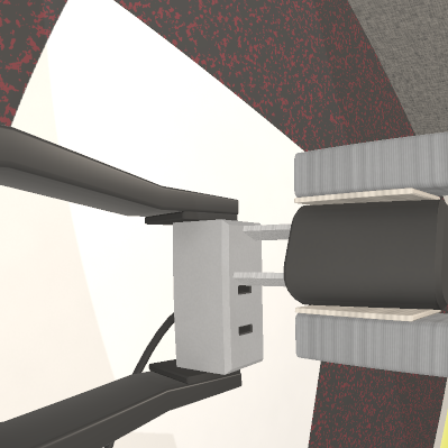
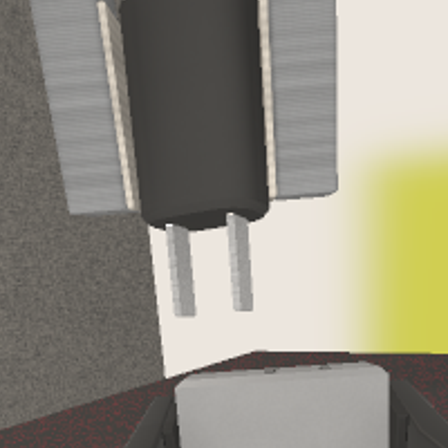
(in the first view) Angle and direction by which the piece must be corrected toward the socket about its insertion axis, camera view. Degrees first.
21° counterclockwise
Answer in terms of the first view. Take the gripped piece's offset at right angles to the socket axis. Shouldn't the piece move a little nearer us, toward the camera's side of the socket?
No
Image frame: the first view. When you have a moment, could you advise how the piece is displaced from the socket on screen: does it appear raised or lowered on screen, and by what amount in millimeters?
Raised, 15.3 mm
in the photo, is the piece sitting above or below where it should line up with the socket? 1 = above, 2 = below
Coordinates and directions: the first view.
1
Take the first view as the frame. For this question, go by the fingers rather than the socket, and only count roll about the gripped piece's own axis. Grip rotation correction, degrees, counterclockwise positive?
+21°
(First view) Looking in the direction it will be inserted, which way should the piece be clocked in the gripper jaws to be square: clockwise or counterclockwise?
Counterclockwise
